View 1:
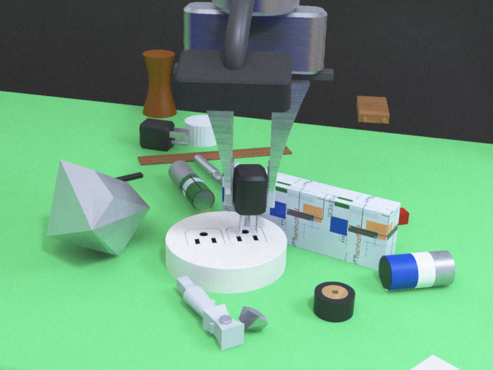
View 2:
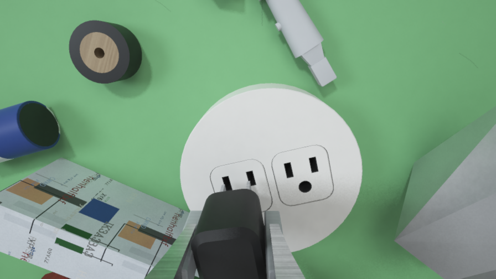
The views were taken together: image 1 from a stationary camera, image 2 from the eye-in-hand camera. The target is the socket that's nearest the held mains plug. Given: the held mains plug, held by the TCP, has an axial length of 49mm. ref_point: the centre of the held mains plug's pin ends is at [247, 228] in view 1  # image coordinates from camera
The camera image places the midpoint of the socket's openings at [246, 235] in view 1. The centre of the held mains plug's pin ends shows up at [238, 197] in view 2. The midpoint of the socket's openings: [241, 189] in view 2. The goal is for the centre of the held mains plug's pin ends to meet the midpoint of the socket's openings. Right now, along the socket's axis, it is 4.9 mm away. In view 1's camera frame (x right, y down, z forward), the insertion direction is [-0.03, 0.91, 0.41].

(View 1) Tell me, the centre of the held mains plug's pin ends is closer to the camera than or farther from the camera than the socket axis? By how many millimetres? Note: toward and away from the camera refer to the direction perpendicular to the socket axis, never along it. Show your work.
View 1: tip at [247, 228], socket at [246, 235]
View 2: tip at [238, 197], socket at [241, 189]
Let g be the gap along the axis, d the offset away from view 1's camera, and s the offset to the right in view 1
s ≈ 1.3 mm
In view 1 it looks 5.1 mm out along the axis: 0.88 g + 0.47 d = 5.1
In view 2 it looks 3.8 mm out along the axis: 0.47 g + 0.88 d + 0.12 s = 3.8
Solving: g = 5.0 mm, d = 1.5 mm
=> Farther, 1.5 mm
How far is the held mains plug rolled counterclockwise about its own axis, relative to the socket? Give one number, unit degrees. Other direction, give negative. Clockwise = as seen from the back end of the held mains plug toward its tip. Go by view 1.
-4
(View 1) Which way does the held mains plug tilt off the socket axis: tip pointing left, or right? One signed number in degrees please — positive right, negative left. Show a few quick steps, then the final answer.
Tip at [247, 228]
30 mm back along its center line: [249, 193]
If it were straight, that would be at [249, 193]
The difference has a component of 0.6 px right
At about 1.32 px/mm, that's 0.6 / 1.32 = 0.5 mm
Its back end leans asin(0.5 / 30) = 1° that way, so its tip points left
=> -1
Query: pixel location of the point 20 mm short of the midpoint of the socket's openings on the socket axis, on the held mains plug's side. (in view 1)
[246, 212]
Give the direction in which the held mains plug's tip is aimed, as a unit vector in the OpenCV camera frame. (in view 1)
[-0.04, 0.91, 0.40]
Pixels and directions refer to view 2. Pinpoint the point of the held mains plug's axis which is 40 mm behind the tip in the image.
[231, 251]
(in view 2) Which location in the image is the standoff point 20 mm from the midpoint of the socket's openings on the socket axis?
[239, 210]
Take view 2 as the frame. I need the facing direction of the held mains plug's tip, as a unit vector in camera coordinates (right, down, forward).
[0.04, -0.31, 0.95]
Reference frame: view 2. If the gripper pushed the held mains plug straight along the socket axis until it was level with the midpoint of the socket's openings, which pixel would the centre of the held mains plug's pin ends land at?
[239, 192]
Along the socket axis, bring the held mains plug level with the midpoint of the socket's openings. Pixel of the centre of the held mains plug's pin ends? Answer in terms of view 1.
[247, 234]
